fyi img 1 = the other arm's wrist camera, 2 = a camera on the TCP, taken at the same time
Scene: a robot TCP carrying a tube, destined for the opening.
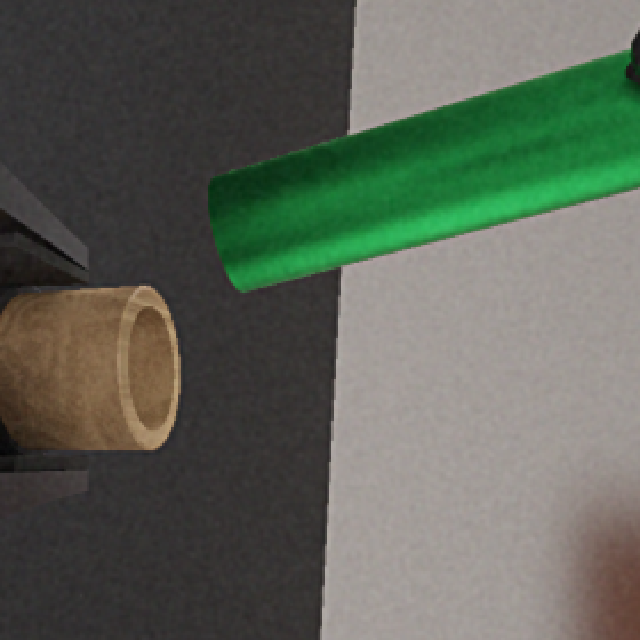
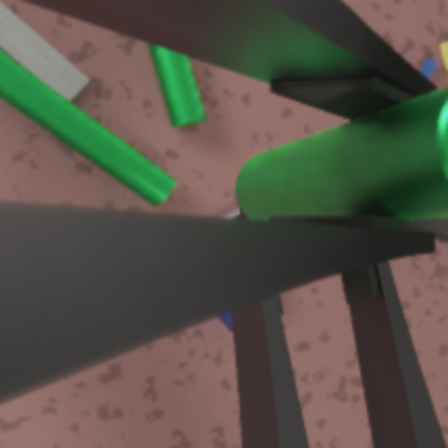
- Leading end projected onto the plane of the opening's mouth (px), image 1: [160, 240]
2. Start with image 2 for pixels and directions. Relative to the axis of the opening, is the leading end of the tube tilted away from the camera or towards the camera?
Away
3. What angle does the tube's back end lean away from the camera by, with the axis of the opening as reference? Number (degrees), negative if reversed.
-11
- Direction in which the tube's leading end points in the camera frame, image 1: [-0.93, 0.19, 0.32]
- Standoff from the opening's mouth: 11.7 mm
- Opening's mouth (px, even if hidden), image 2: [330, 201]
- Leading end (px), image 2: [274, 189]
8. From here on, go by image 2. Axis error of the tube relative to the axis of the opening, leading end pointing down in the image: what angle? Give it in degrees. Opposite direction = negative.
-1
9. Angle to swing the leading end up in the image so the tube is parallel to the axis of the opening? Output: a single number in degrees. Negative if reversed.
-1
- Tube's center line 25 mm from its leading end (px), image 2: [306, 183]
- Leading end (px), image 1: [230, 235]
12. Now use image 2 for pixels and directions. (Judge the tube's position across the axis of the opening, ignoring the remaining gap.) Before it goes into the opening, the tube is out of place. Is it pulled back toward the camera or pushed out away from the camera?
Pulled back
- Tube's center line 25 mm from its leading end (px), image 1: [386, 190]
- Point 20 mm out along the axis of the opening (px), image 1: [276, 365]
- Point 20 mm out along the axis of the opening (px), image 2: [370, 193]
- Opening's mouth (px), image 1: [152, 368]
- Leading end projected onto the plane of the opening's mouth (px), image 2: [253, 194]
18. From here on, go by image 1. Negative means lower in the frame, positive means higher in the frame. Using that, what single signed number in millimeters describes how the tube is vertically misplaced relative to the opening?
+20.1 mm
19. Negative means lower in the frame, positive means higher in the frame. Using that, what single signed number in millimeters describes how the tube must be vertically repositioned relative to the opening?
-20.1 mm
